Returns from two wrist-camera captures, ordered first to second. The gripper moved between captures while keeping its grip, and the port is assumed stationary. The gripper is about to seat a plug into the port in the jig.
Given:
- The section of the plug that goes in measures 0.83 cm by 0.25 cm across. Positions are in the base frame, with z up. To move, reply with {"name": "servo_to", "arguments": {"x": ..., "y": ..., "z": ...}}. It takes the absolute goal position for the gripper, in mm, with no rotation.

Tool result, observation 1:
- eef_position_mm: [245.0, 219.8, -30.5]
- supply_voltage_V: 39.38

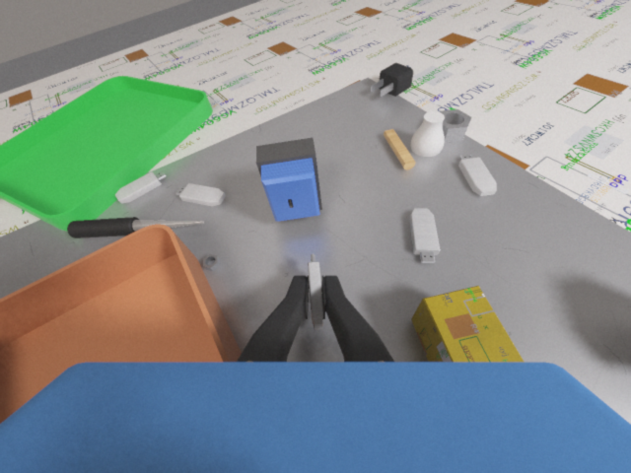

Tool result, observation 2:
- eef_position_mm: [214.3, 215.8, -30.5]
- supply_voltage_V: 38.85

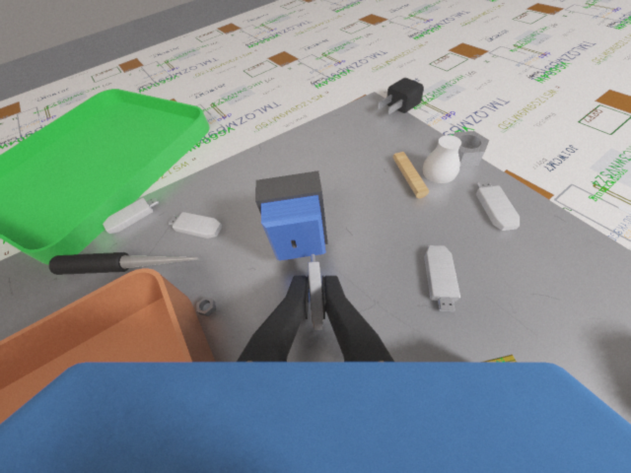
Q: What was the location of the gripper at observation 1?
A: [245.0, 219.8, -30.5]
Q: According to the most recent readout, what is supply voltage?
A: 38.85 V
